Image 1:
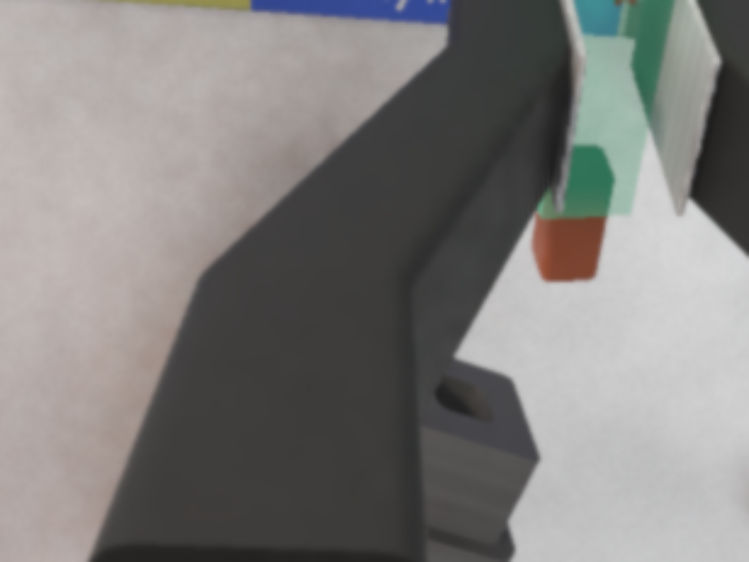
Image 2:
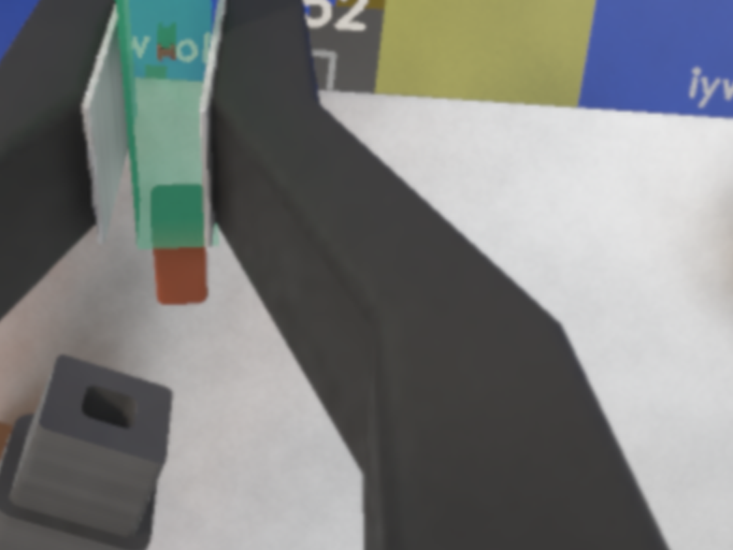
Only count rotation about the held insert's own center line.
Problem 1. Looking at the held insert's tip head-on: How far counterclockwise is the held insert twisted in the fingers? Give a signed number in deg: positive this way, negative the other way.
-6
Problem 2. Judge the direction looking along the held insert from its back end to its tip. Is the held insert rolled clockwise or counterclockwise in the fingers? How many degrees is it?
6 degrees counterclockwise
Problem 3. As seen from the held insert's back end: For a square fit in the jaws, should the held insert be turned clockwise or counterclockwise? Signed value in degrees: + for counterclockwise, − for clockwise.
-6
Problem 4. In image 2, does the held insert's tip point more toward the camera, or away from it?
Away
